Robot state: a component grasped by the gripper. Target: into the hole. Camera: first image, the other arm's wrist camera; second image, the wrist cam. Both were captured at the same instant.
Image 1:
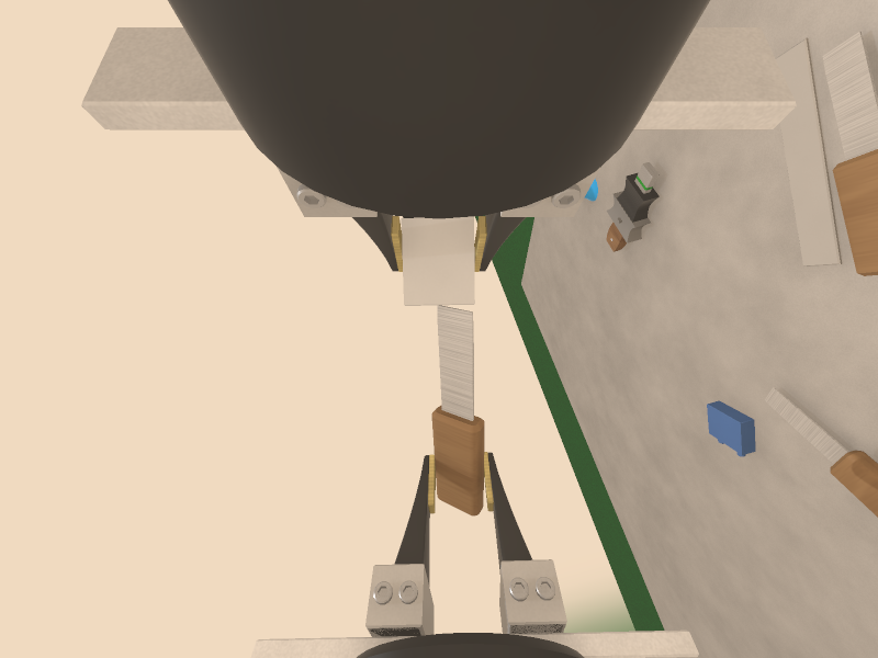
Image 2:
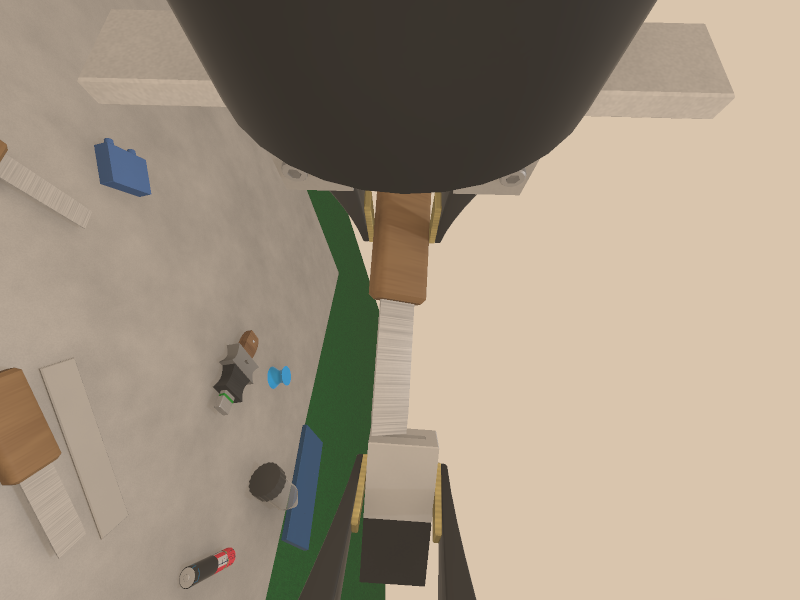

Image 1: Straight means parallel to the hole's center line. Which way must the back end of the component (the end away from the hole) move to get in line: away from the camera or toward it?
Toward it
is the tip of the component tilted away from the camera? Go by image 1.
no
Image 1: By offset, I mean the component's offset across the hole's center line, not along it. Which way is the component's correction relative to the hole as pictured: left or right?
Left
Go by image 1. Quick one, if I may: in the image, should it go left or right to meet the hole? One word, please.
left
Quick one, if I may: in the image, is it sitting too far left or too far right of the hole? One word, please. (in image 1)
right
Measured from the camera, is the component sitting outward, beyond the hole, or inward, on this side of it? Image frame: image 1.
Inward
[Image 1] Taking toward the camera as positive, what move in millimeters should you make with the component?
-2.3 mm
